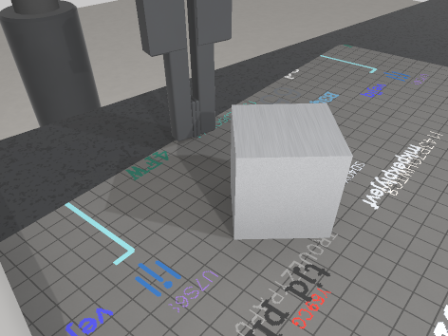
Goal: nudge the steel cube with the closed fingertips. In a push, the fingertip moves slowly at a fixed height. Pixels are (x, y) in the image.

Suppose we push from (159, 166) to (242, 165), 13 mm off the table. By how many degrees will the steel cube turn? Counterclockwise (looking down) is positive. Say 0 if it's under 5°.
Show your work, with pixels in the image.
In the image, it goes mostly right.
The center of mass is at (280, 171). Projected to the push's height, it's at (278, 188).
The push's line passes above the center of mass.
Pushing right, above the center of mass, turns it clockwise.
Answer: -23
